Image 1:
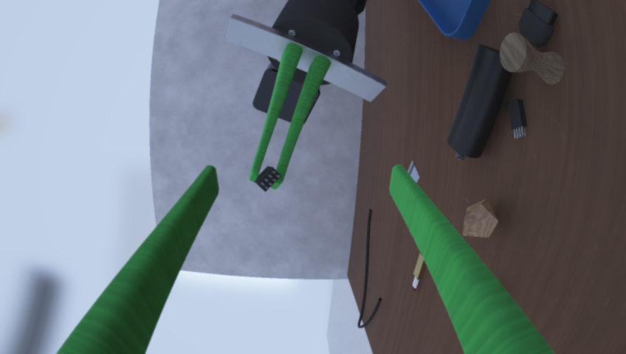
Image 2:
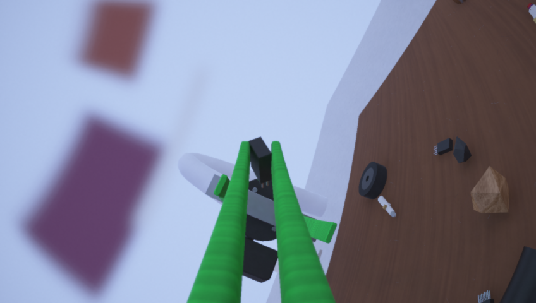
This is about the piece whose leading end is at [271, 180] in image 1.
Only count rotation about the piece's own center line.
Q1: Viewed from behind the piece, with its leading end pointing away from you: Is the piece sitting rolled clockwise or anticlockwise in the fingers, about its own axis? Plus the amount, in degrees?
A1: Anticlockwise, 24.0°
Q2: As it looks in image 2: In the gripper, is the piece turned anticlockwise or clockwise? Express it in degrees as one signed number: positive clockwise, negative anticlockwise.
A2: -24.0
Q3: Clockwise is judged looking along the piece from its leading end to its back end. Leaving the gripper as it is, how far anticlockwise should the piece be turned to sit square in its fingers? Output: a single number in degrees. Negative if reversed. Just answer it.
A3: 24.0
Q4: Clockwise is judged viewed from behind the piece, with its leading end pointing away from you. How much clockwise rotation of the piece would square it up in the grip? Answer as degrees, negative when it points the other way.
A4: 24.0
